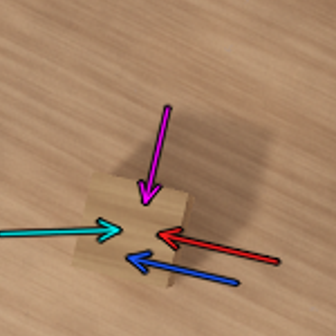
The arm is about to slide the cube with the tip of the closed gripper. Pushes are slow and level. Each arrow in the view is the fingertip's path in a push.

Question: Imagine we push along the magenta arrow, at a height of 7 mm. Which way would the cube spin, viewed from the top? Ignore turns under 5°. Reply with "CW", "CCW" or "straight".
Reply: straight
